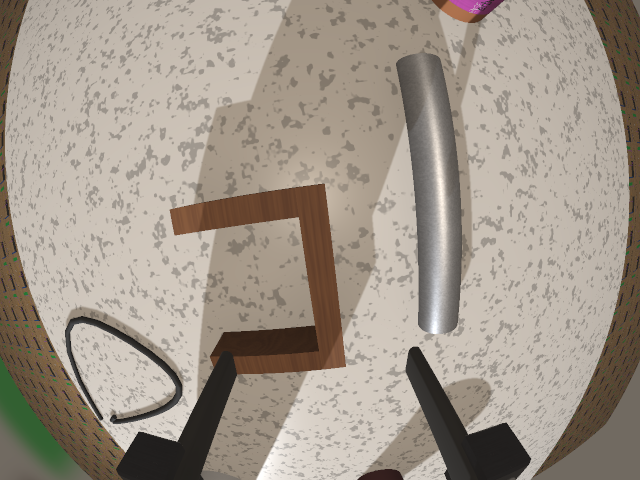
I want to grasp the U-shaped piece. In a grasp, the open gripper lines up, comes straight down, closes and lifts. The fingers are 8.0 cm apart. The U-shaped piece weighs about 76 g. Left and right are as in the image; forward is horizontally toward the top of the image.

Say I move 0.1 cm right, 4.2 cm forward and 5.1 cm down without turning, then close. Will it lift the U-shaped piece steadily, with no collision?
Yes
